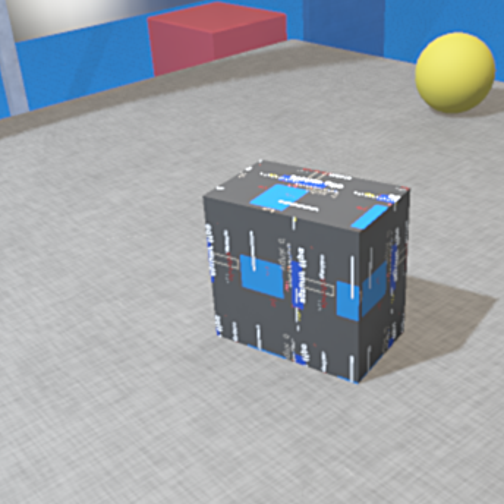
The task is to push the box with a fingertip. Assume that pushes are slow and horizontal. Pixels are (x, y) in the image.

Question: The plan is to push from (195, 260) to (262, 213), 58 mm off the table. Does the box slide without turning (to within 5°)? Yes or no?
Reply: No
